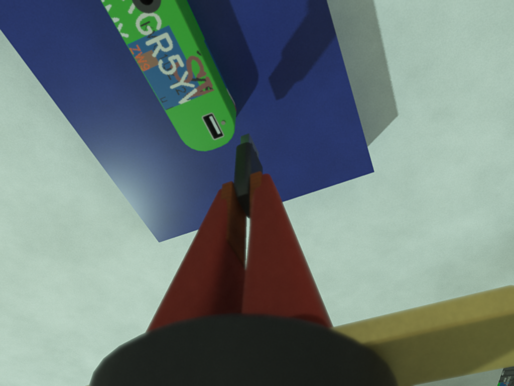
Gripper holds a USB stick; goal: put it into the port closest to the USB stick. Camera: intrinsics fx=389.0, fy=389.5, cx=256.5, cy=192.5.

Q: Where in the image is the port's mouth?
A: (213, 126)

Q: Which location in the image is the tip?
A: (249, 144)

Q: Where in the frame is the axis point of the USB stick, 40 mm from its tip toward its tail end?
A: (249, 194)

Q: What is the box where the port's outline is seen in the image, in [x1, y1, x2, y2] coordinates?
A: [202, 113, 223, 139]

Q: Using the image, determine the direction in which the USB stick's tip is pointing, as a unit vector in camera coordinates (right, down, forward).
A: [-0.01, -0.61, 0.80]

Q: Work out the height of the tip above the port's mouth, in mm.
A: 2 mm

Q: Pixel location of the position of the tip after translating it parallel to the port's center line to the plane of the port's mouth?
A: (249, 142)

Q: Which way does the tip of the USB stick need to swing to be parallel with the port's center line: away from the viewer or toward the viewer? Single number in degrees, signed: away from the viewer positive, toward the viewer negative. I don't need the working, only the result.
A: +2

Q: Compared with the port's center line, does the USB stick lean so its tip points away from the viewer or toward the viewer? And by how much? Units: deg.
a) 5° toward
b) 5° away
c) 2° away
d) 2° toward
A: d

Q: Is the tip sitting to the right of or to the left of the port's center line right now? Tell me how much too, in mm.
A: right, 18 mm

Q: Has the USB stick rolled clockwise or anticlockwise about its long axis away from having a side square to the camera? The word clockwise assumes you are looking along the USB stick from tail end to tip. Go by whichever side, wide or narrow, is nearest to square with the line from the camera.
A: anticlockwise

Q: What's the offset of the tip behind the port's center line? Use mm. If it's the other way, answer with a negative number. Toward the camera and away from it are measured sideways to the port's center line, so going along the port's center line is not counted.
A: +6

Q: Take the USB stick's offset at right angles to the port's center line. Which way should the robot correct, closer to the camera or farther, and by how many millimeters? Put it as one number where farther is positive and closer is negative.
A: -6 mm
